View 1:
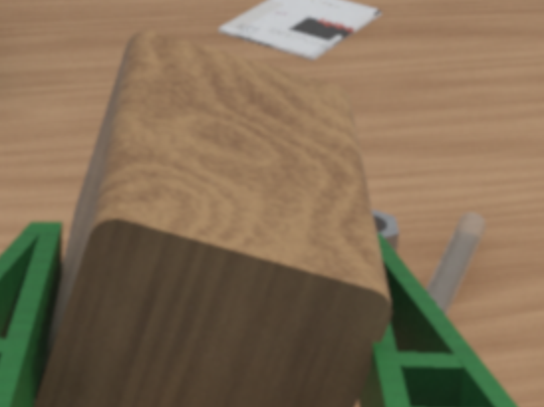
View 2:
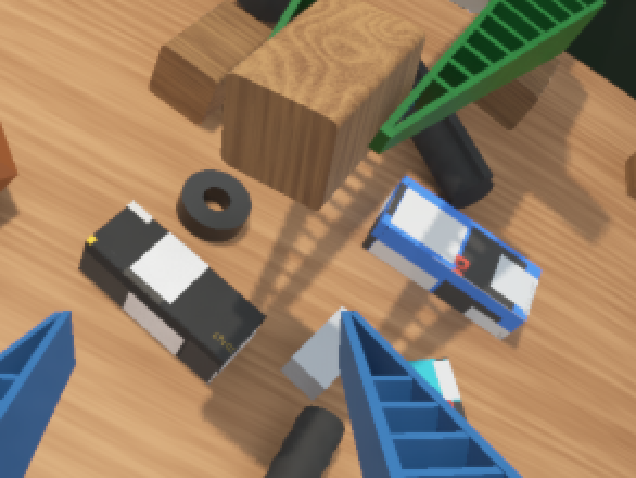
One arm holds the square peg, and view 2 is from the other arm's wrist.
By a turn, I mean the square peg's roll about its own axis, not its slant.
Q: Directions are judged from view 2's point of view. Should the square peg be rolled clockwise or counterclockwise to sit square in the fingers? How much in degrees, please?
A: 15° clockwise
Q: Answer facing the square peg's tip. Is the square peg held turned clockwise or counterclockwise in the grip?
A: counterclockwise
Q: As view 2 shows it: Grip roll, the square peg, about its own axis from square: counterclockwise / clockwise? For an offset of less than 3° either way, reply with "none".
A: counterclockwise
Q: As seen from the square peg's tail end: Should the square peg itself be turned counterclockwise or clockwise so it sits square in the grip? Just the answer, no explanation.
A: counterclockwise
